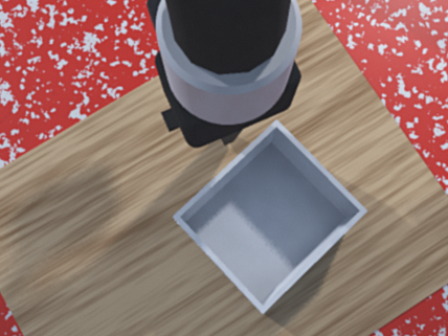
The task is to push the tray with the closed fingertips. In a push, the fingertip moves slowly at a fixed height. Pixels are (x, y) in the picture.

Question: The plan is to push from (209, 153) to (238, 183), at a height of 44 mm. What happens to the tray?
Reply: It slides along with almost no turn.
